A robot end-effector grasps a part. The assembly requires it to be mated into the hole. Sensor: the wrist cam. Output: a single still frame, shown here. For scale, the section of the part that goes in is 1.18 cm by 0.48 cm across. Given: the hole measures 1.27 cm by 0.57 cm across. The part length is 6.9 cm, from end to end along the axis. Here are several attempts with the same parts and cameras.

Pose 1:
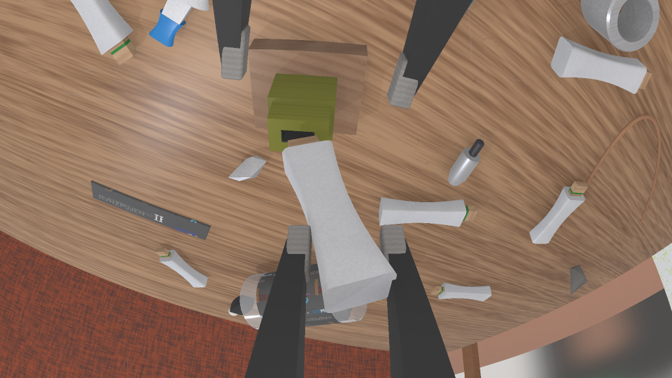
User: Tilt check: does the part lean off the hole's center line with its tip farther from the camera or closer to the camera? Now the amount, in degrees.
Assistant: 11 deg farther
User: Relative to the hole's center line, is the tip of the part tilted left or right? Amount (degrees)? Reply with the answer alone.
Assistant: 16 deg left
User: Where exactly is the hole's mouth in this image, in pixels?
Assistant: (297, 137)

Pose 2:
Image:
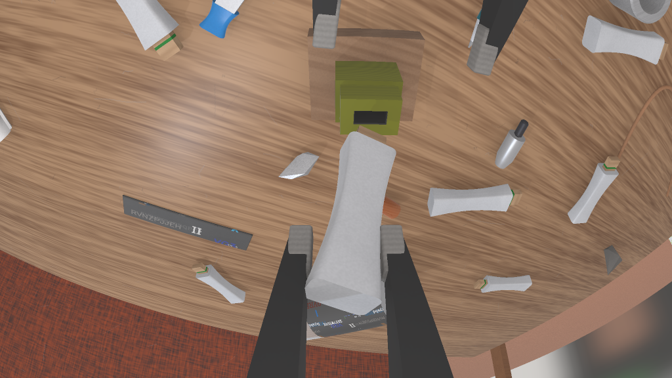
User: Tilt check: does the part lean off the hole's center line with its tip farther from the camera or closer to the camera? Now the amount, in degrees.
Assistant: 3 deg farther
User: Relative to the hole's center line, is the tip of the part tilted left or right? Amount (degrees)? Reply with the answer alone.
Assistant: 10 deg right
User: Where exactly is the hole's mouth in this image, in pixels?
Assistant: (370, 117)

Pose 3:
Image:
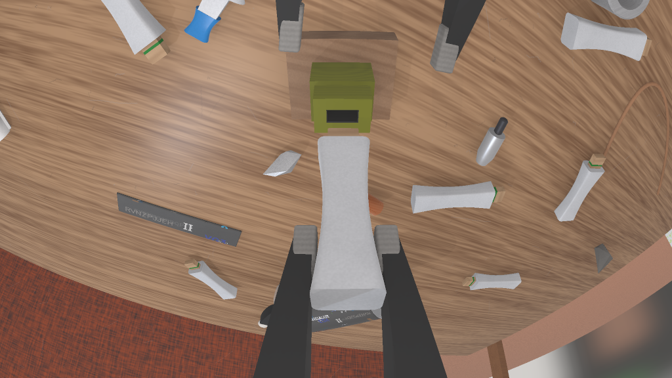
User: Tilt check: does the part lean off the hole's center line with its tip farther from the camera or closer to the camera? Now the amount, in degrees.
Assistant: 0 deg
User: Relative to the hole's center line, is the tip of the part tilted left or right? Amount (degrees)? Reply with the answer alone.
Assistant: 0 deg
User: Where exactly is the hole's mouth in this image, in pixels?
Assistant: (342, 116)

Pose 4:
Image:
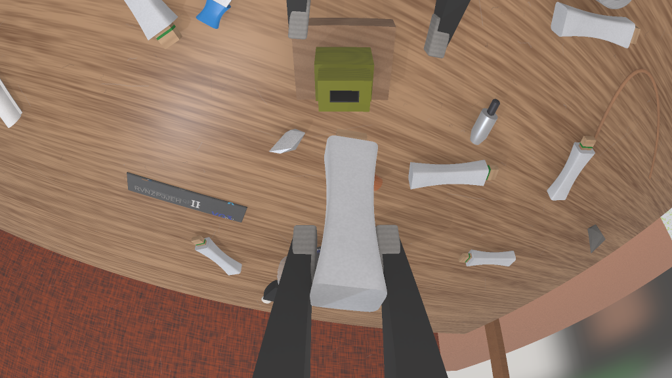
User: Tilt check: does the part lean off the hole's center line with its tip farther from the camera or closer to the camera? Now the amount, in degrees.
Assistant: 5 deg farther
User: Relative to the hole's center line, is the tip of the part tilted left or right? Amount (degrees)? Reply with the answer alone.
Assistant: 2 deg right
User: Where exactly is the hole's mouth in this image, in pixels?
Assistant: (344, 96)

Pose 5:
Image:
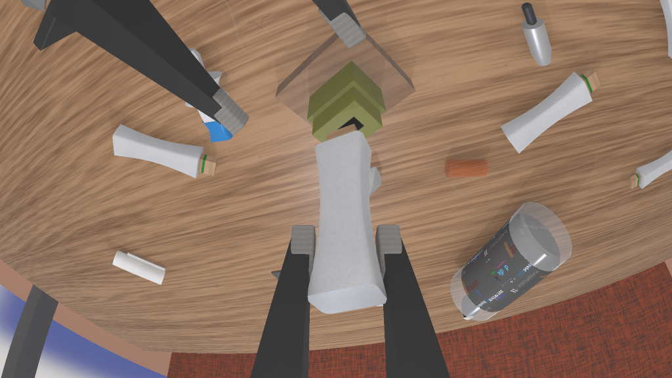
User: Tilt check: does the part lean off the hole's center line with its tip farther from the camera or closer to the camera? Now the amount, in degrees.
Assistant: 0 deg
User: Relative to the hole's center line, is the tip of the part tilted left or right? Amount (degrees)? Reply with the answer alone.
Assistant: 0 deg
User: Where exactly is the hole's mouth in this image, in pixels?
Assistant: (347, 130)

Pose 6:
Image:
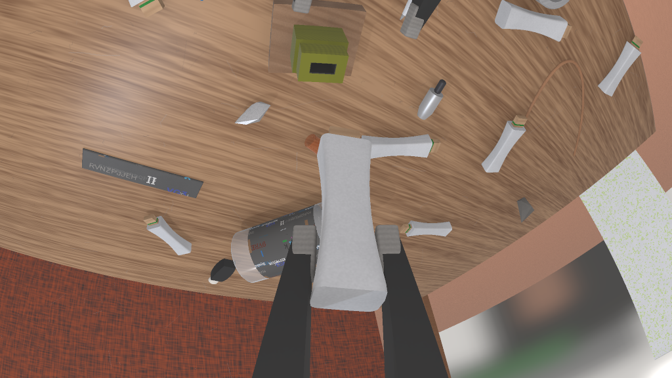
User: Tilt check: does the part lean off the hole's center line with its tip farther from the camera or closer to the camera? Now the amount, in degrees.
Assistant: 8 deg farther
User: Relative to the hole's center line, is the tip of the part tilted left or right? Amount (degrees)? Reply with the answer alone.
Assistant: 8 deg right
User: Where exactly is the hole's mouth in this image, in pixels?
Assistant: (322, 68)

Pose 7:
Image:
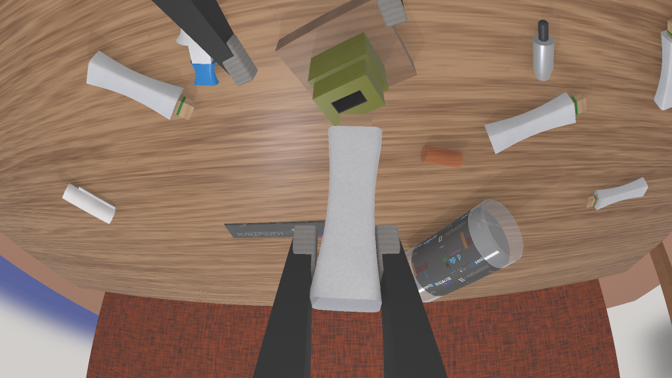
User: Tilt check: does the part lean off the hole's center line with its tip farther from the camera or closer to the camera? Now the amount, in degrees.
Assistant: 2 deg closer
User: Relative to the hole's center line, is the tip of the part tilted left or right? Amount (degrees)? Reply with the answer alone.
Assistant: 4 deg right
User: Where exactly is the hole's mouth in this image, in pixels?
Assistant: (349, 102)

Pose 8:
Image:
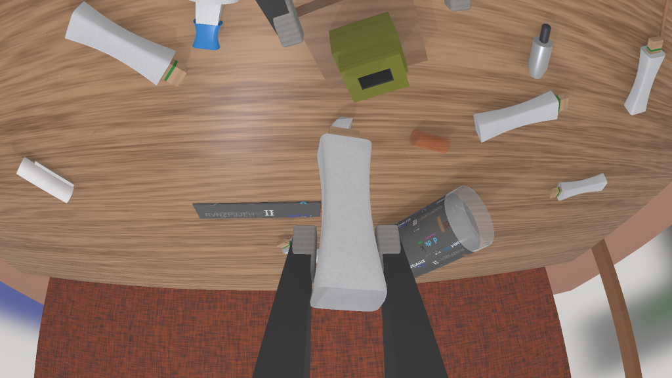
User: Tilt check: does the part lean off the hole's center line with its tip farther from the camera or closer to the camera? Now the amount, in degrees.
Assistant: 10 deg farther
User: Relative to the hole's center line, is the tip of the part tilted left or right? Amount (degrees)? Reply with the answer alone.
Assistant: 2 deg right
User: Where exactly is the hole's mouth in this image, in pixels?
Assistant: (376, 79)
